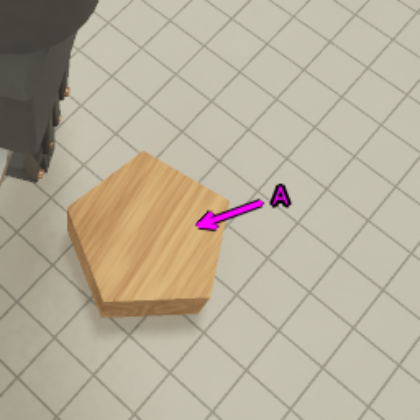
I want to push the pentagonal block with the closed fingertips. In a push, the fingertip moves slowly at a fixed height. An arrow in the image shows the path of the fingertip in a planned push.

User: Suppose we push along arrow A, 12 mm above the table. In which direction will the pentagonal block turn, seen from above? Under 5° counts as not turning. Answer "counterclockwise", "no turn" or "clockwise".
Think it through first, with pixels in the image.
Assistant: The push goes from [260, 203] to [200, 225].
In the image, it goes mostly left.
The center of mass is at [147, 241].
The push's line passes through the center of mass.
Pushing left, through the center of mass, slides it with almost no turn.
Answer: no turn
